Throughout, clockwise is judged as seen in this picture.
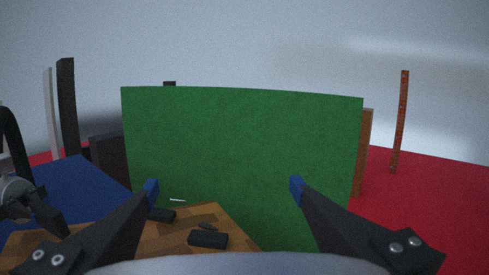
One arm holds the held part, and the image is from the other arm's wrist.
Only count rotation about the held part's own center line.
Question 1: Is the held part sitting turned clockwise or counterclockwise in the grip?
counterclockwise

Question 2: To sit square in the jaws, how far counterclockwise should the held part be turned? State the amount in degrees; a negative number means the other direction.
-4
